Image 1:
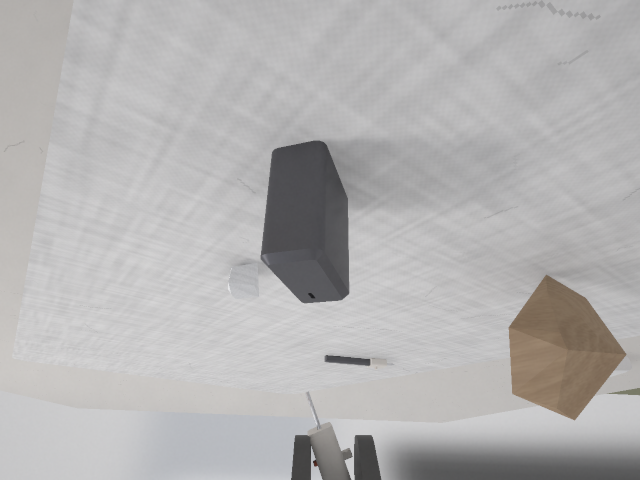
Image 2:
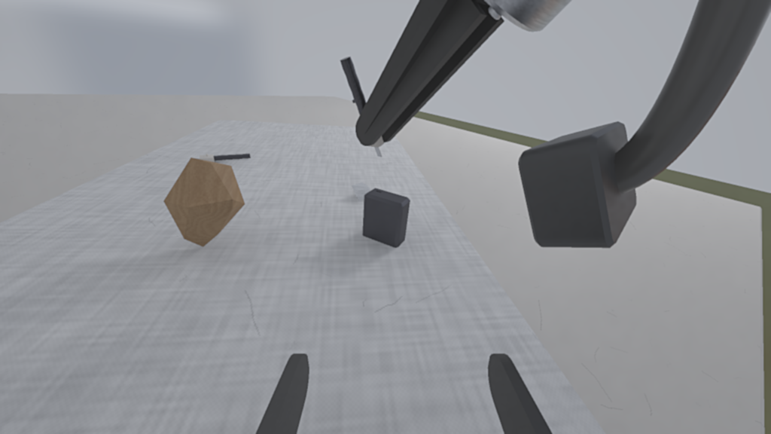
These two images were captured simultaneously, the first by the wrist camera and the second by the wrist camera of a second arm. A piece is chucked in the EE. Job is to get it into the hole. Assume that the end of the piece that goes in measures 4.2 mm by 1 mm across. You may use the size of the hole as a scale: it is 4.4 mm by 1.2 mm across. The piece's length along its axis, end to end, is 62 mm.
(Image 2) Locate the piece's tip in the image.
[379, 156]
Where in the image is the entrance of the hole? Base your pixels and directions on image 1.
[311, 295]
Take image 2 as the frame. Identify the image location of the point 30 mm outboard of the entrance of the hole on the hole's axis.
[381, 150]
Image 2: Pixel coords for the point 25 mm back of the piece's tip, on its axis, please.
[367, 121]
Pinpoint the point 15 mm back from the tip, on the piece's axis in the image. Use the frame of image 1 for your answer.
[328, 454]
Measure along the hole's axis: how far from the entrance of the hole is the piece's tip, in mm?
25 mm
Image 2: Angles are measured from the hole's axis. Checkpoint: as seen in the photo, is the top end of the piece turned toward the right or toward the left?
left
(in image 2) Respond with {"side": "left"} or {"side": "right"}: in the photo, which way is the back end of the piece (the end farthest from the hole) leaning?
{"side": "left"}
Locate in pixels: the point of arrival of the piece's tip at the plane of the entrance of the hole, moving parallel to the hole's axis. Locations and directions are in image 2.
[377, 190]
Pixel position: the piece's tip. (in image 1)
[306, 392]
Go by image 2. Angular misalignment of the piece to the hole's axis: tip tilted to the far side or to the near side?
far side
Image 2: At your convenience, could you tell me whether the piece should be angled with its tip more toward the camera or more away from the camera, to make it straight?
Toward
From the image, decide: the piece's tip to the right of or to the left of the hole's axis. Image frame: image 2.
left
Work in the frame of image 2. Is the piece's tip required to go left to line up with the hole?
no
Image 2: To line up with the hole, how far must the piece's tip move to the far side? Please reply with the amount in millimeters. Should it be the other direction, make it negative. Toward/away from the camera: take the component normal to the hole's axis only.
-2
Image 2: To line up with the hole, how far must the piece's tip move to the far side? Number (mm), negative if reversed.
-2
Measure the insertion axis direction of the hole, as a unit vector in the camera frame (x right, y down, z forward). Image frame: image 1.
[0.03, -0.88, 0.48]
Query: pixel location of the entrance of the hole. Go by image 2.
[378, 191]
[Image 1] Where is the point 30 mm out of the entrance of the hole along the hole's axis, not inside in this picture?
[307, 411]
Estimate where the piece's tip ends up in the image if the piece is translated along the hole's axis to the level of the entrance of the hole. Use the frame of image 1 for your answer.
[310, 298]
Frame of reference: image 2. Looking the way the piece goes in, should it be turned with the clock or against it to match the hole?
Against it
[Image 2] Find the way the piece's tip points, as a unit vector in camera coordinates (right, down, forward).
[0.30, 0.75, 0.59]
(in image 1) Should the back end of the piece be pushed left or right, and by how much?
Left, 22°
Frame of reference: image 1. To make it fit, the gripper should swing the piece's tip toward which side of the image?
Right
